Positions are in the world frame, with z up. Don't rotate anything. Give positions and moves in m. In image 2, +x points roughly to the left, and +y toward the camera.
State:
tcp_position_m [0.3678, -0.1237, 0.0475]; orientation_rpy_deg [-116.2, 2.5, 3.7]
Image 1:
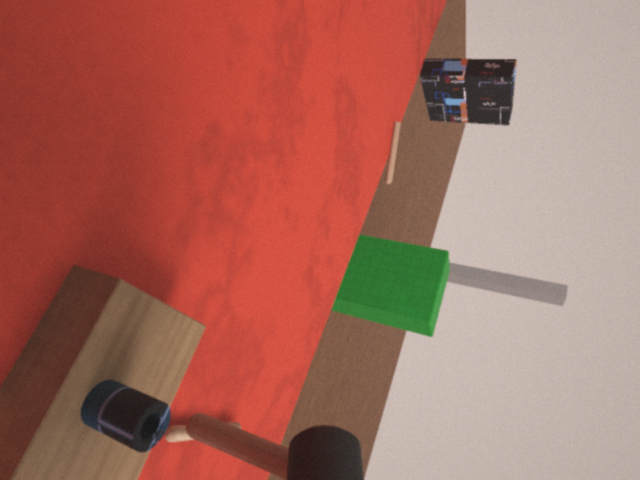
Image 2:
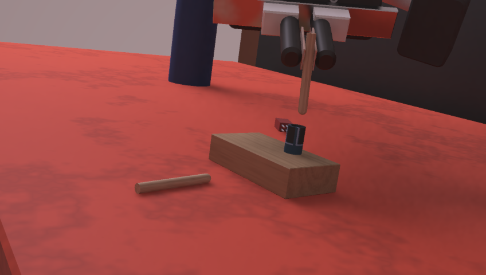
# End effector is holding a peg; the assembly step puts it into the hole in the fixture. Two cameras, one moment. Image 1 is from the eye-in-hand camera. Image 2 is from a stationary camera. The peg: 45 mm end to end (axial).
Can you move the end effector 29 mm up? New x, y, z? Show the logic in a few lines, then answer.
Now at [0.3678, -0.1237, 0.0475]
Move by [0.0000, 0.0000, 0.0290]
x: 0.3678 + 0.0000 = 0.3678
y: -0.1237 + 0.0000 = -0.1237
z: 0.0475 + 0.0290 = 0.0765
Answer: [0.3678, -0.1237, 0.0765]
